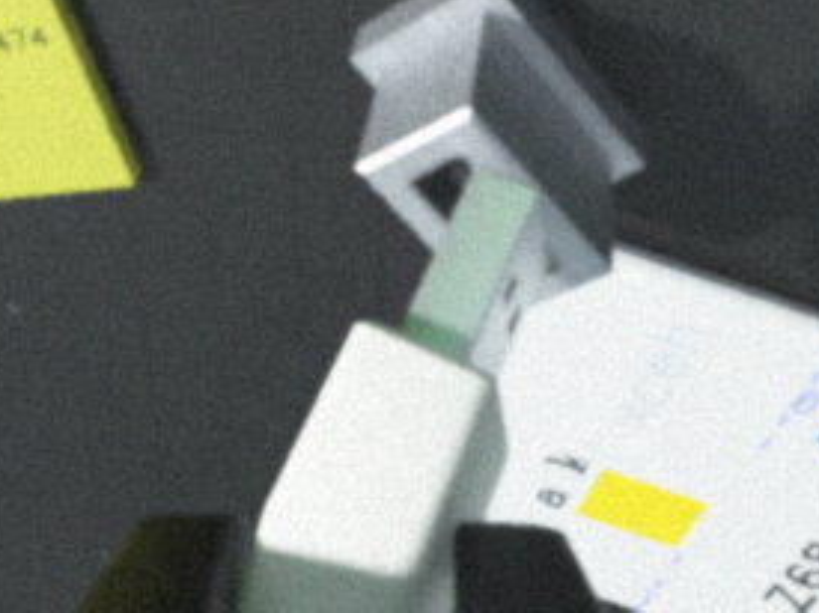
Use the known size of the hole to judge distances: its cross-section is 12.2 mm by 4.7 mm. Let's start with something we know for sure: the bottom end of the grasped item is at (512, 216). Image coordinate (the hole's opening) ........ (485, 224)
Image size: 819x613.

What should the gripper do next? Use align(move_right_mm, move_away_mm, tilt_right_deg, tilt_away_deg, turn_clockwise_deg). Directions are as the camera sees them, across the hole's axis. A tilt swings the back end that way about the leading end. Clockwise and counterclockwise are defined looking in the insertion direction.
align(-1.9, 4.9, 17, -24, -38)
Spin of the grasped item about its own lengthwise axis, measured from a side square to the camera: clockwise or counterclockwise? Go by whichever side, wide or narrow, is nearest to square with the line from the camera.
counterclockwise
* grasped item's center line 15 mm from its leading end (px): (419, 431)
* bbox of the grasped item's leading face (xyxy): [475, 163, 546, 264]
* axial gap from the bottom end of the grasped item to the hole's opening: 4 mm
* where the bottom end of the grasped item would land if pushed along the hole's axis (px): (516, 176)
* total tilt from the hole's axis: 29 degrees
